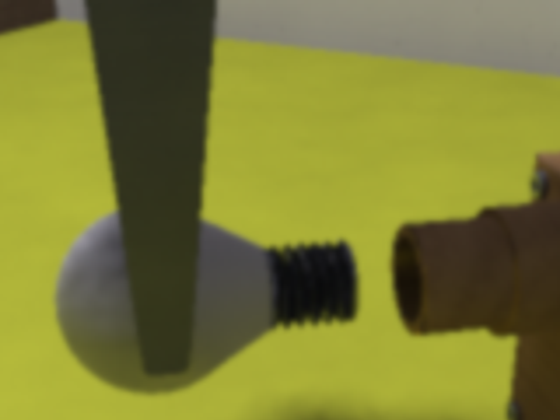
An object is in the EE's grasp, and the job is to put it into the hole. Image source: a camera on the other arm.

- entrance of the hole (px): (407, 279)
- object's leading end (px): (348, 281)
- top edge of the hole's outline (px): (403, 236)
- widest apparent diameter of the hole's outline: 88 px
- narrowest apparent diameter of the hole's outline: 27 px
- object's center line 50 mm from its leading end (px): (88, 305)
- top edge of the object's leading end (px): (345, 242)
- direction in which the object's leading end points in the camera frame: [0.97, -0.09, 0.21]
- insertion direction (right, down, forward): [0.97, -0.09, 0.21]
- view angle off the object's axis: 76 degrees
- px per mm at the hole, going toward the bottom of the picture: 5.0
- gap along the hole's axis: 12.2 mm
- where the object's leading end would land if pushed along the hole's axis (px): (408, 275)
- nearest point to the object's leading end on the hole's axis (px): (348, 285)
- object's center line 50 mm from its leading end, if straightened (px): (88, 305)
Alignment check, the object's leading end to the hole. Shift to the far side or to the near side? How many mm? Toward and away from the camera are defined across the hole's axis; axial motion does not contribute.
Hard to tell from this view: somewhere between 3.0 mm to the near side and 7.0 mm to the far side. A closer look or another angle would help.
